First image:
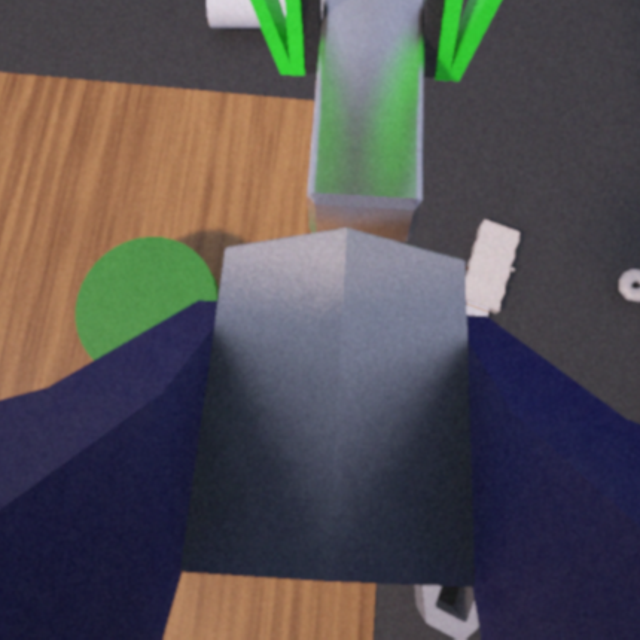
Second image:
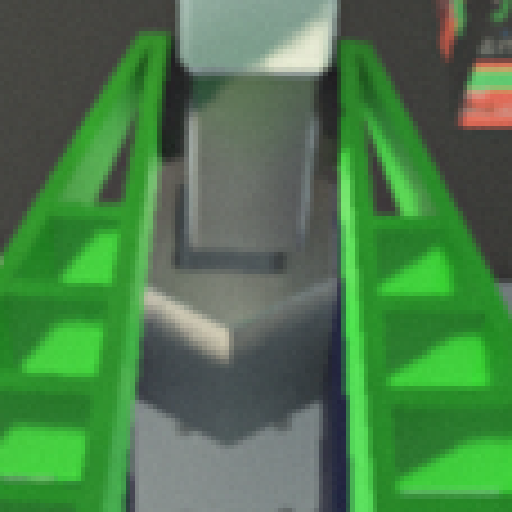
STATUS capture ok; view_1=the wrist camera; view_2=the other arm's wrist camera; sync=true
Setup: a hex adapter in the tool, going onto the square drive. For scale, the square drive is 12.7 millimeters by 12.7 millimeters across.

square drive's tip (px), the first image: (362, 224)
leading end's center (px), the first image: (344, 274)
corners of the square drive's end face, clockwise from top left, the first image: (314, 204), (414, 209), (405, 241), (316, 236)
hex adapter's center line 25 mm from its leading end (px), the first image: (330, 528)
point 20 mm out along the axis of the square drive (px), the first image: (354, 410)
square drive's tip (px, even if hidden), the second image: (246, 208)
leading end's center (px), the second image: (230, 227)
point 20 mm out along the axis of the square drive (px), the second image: (243, 299)
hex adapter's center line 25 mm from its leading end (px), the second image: (228, 338)
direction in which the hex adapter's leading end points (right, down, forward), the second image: [0.05, -0.74, -0.68]
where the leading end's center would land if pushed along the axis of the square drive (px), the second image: (231, 199)
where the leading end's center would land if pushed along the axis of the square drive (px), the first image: (346, 226)
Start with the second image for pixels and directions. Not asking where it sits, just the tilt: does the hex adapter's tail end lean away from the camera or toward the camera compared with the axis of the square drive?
toward
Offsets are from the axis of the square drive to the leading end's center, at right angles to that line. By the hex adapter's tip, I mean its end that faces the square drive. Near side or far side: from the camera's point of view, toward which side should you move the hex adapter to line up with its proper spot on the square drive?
Near side
